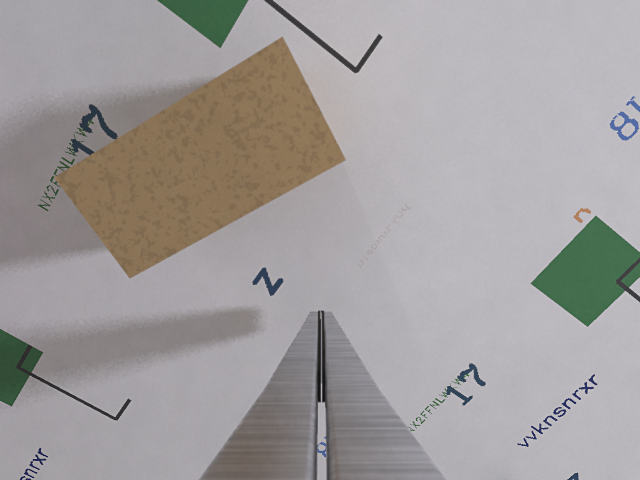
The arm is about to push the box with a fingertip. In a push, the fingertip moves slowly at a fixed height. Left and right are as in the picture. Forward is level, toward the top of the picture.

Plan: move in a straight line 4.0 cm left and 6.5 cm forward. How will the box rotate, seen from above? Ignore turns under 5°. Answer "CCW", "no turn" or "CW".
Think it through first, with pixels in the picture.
The push goes from (321, 323) to (197, 142).
In the picture, it goes mostly up.
The center of mass is at (220, 161). Projected to the push's height, it's at (226, 159).
The push's line passes left of the center of mass.
Pushing up, left of the center of mass, turns it clockwise.
Answer: CW

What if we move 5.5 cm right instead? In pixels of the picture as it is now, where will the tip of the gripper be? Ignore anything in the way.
(467, 323)
